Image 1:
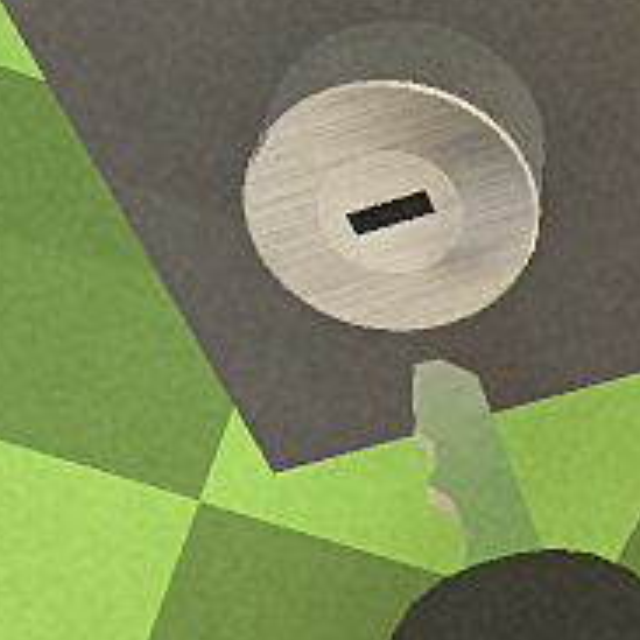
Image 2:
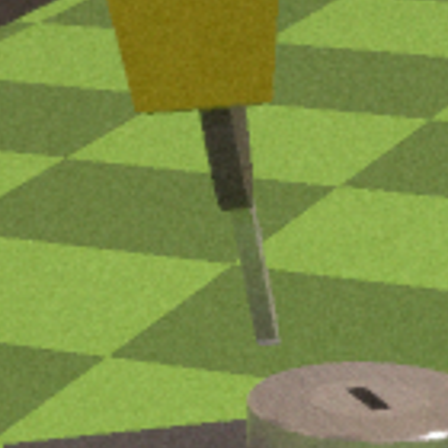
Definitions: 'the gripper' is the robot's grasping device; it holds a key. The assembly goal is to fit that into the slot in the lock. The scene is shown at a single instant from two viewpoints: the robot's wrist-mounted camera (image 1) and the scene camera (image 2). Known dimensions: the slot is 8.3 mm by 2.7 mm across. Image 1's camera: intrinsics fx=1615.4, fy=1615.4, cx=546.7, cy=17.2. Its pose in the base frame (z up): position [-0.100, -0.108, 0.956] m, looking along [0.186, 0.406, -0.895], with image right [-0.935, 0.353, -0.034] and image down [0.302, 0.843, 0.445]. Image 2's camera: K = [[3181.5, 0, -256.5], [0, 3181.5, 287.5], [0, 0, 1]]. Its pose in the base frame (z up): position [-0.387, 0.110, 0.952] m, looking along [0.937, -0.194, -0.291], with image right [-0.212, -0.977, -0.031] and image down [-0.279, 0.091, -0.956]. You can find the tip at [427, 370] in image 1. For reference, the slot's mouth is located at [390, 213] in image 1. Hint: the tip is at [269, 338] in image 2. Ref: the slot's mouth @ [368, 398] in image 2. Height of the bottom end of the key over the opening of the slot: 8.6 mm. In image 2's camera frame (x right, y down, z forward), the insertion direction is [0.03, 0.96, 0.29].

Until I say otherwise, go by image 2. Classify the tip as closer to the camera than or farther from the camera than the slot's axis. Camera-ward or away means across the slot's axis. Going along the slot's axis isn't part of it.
closer
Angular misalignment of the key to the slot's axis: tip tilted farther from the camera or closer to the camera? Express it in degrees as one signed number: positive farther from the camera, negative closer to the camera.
21
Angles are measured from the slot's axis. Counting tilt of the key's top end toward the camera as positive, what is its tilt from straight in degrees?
21°
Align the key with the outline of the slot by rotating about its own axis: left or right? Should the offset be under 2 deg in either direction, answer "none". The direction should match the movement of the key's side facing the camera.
right
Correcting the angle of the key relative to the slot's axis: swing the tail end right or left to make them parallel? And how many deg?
right, 9 deg
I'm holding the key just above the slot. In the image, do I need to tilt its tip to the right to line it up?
No
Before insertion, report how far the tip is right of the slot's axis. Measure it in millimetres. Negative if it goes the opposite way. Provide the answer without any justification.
-12
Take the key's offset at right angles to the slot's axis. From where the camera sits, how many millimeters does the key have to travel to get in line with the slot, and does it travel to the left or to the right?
12 mm, to the right
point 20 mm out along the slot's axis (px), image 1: [362, 343]
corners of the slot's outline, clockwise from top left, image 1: [345, 214], [425, 189], [436, 211], [356, 236]
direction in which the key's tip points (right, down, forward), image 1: [-0.31, -0.57, 0.76]
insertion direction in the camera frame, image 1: [0.03, -0.44, 0.89]
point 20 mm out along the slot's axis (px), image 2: [372, 237]
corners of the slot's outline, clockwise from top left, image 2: [344, 389], [365, 386], [393, 408], [371, 410]
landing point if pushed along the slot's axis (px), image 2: [268, 407]
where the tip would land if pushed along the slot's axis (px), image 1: [436, 314]
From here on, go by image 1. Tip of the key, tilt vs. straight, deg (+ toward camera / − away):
6°
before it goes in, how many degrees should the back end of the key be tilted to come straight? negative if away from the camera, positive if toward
+6°
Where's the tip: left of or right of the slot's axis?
right
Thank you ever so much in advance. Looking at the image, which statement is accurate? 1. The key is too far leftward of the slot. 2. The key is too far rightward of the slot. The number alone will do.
2
